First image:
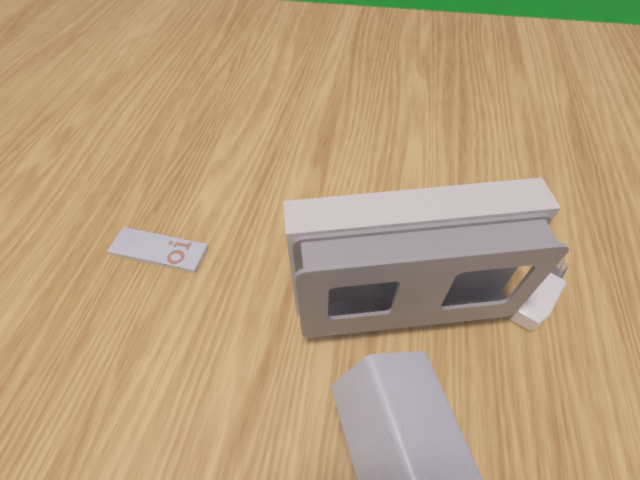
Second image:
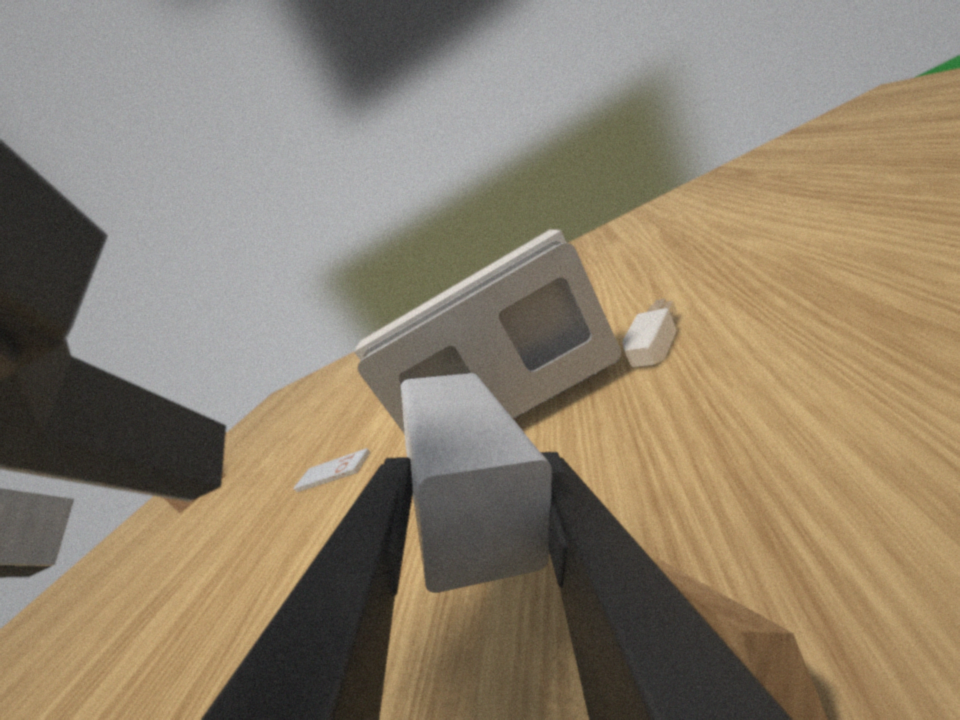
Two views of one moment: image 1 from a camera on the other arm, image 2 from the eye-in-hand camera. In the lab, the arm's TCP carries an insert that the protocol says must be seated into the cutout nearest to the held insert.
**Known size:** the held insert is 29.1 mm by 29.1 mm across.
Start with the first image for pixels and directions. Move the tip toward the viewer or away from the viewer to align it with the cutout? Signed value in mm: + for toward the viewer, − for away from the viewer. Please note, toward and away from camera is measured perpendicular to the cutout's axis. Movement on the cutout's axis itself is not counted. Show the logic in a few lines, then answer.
The first image: tip at x=377, y=369, cutout at x=362, y=301
The second image: tip at x=442, y=413, cutout at x=441, y=385
Let g be the gap along the axis, d the offset away from the first image's camera, and s the offset to the right in the first image
s ≈ 1.0 mm
In the first image it looks 26.1 mm out along the axis: 0.89 g + 0.45 d = 26.1
In the second image it looks 0.0 mm across the axis (right is positive): 0.62 d + 0.78 s = 0.0
Solving: g = 30.0 mm, d = -1.3 mm
Answer: -1.3
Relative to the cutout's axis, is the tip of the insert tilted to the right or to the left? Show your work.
Tip at x=377, y=369
30 mm back along its center line: x=408, y=454
If it were straight, that would be at x=395, y=457
The difference has a component of 13.9 px to the right
At about 2.98 px/mm, that's 13.9 / 2.98 = 4.7 mm
Its rear end leans asin(4.7 / 30) = 9° that way, so its tip points to the left
Answer: left
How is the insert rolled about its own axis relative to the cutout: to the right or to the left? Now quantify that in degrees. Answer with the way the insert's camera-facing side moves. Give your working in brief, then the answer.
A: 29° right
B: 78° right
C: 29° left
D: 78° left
Across its tip, its midline runs from x=346, y=372 to x=406, y=367
Matched to the cutout, that would run from x=341, y=379 to x=413, y=359
So it's rolled about 29° to the right
Answer: A
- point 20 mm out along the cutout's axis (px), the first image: x=370, y=346
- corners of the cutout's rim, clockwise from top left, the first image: x=328, y=288, x=401, y=281, x=391, y=313, x=328, y=320
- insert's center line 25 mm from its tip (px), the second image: x=454, y=442
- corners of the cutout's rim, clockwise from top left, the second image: x=395, y=376, x=452, y=343, x=485, y=395, x=430, y=425
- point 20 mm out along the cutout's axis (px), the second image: x=442, y=405
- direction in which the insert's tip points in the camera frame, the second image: [-0.24, -0.25, 0.94]
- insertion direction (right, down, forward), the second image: [-0.11, -0.33, 0.94]
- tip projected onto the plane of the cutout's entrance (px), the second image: x=441, y=382
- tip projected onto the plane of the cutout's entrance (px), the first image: x=364, y=300
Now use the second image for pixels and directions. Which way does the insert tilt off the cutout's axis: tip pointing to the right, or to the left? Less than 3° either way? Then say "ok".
left
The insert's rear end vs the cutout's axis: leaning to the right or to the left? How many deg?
8° right
